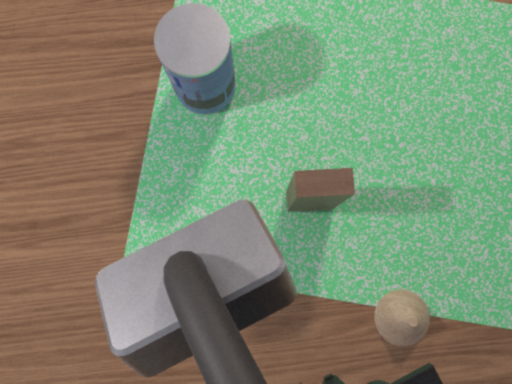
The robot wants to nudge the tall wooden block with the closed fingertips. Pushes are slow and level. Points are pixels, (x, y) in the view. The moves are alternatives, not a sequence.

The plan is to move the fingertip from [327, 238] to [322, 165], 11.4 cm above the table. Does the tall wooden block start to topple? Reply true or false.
true

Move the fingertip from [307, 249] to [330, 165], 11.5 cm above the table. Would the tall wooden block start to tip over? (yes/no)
yes
